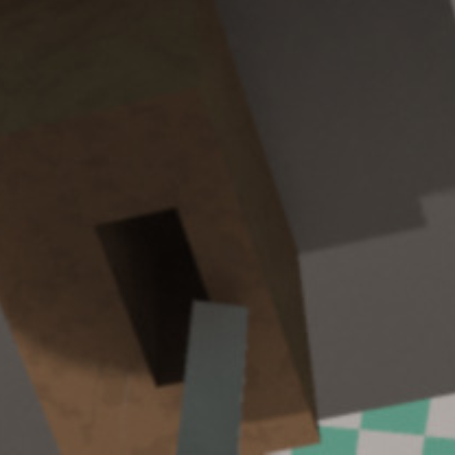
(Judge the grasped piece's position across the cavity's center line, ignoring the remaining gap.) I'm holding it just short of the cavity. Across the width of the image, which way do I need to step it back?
To the left.
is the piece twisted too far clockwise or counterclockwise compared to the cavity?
clockwise
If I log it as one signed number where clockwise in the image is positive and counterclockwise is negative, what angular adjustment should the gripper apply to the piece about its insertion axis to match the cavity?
-19°
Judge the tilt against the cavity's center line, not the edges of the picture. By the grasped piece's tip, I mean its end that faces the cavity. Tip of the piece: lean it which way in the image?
Left
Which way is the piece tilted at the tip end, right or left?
Right
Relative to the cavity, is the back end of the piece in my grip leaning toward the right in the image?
No
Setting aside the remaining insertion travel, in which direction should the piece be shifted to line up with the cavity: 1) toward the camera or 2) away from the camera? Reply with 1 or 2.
1
